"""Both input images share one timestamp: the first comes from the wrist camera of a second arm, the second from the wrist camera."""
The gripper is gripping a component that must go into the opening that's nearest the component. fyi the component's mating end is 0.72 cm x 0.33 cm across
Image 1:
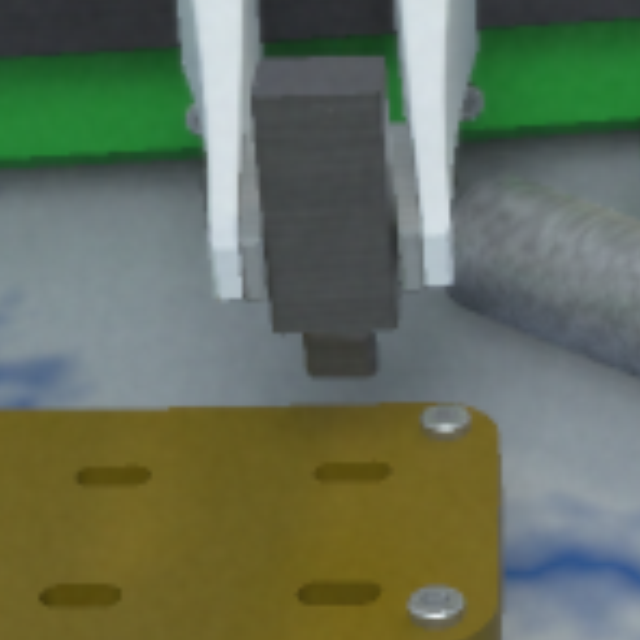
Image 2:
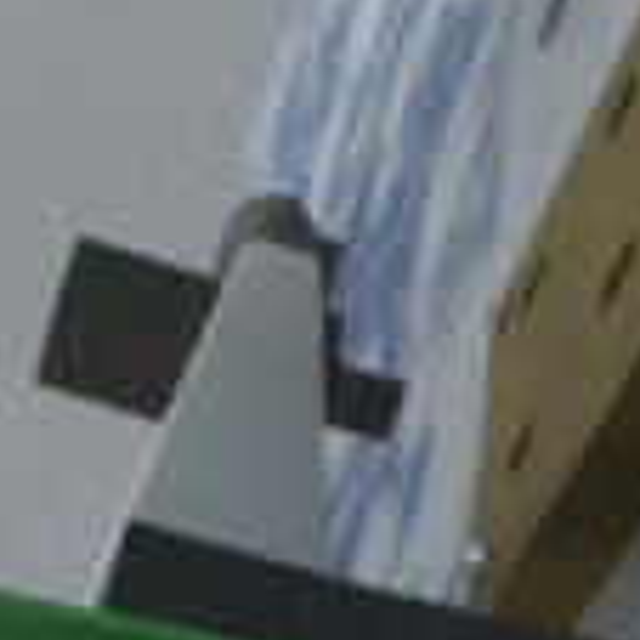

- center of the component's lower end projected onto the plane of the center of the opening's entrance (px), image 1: (352, 473)
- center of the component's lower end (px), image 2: (395, 412)
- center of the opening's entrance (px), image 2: (520, 448)
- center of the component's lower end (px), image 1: (342, 371)
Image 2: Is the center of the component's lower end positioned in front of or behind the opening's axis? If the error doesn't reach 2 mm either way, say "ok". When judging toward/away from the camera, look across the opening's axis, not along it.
ok
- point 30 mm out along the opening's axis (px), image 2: (198, 356)
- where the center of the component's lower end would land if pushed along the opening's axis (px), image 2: (520, 446)
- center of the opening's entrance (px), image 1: (352, 472)
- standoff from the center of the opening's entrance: 11.8 mm
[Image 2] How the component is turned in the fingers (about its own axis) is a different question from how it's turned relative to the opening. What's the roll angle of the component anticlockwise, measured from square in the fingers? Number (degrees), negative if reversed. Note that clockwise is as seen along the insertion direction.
-5.0
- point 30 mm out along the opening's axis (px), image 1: (328, 203)
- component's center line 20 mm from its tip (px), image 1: (327, 187)
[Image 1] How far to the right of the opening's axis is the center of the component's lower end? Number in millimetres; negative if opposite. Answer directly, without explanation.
0.0
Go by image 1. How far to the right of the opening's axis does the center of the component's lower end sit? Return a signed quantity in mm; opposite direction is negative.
0.0
